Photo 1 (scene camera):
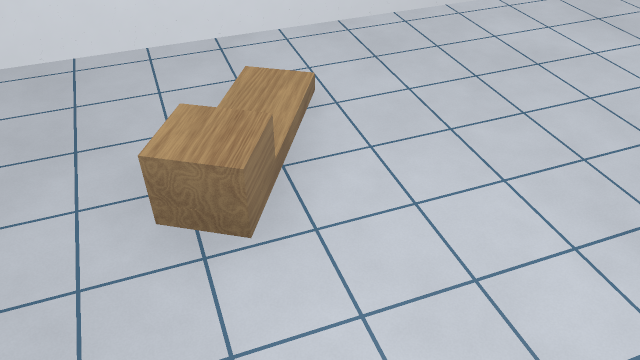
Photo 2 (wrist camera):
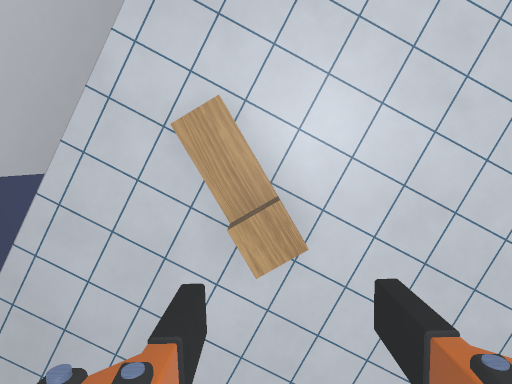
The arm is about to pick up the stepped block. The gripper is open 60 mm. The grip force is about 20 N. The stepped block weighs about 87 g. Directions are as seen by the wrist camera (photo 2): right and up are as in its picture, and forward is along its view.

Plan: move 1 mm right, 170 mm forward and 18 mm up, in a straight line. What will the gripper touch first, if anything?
The stepped block
